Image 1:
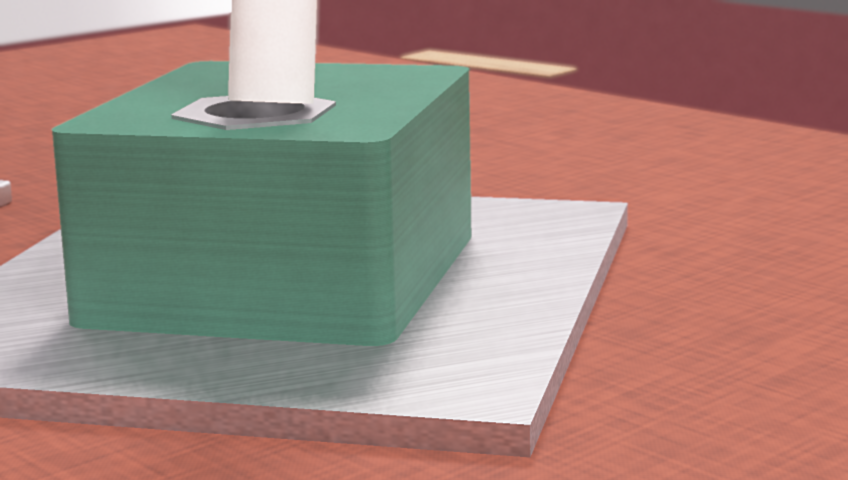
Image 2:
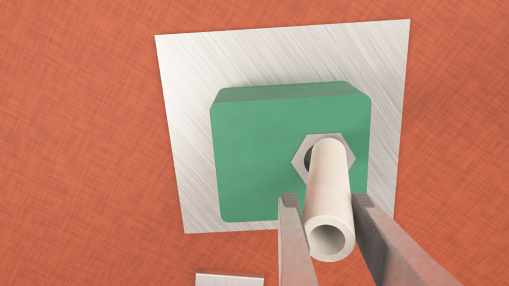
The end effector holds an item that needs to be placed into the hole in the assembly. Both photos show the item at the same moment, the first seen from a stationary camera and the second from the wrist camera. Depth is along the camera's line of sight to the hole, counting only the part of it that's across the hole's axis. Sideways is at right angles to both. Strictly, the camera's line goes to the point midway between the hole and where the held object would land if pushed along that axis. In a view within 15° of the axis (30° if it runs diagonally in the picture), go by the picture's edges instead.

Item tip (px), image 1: [270, 101]
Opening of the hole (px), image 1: [254, 108]
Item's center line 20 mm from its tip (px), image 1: [273, 18]
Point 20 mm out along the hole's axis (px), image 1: [250, 26]
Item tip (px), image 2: [328, 153]
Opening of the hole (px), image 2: [323, 160]
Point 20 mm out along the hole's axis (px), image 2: [329, 173]
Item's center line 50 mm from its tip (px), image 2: [327, 190]
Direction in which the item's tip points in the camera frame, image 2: [0.20, -0.33, 0.92]
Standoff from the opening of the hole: 2.2 mm
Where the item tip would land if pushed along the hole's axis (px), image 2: [327, 152]
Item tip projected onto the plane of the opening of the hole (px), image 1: [271, 110]
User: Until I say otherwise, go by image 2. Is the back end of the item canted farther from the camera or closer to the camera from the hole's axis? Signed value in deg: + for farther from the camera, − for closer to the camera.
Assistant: -6
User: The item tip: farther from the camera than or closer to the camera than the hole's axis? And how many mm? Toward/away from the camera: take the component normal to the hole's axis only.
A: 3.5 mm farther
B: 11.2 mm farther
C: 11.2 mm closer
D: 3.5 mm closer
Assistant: D
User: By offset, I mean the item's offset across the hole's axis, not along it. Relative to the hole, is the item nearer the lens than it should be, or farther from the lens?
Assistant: Nearer
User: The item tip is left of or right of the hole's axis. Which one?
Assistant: Right
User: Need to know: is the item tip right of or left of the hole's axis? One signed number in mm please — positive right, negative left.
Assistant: +4.7
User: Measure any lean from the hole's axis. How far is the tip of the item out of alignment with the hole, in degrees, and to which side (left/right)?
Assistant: 10 degrees, right
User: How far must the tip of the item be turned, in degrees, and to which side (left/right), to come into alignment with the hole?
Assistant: 10 degrees, left
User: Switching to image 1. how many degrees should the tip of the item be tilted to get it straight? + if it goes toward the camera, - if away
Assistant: -11°
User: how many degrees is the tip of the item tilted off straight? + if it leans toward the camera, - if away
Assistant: +11°
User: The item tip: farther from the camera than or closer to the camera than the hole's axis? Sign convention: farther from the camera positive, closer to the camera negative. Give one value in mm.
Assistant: -4.3
